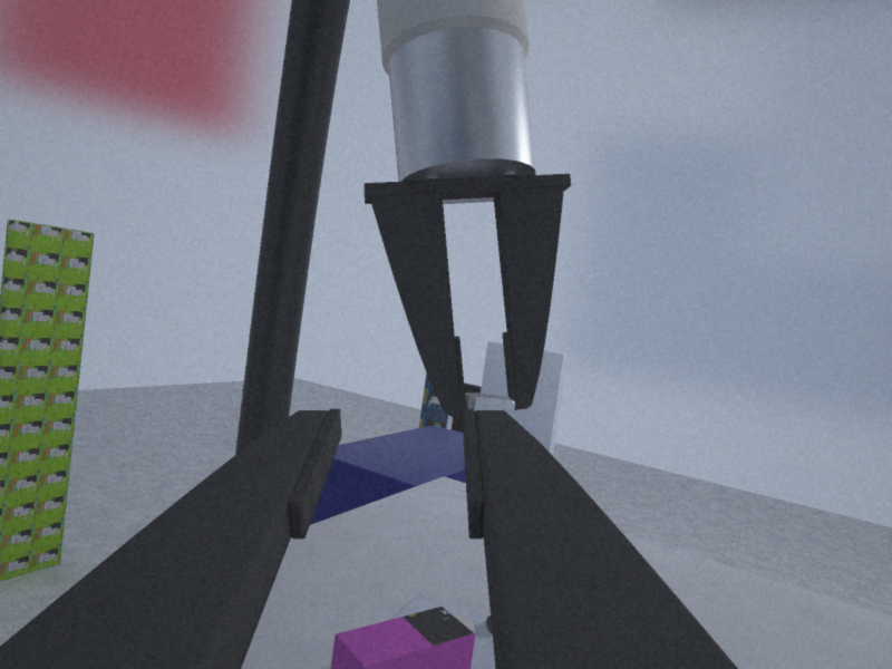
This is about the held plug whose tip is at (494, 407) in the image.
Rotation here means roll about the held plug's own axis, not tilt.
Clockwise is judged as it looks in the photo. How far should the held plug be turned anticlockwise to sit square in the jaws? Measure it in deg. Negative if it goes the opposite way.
12
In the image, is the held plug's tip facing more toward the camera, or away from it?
toward
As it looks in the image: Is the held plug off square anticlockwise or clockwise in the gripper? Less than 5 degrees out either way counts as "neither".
clockwise
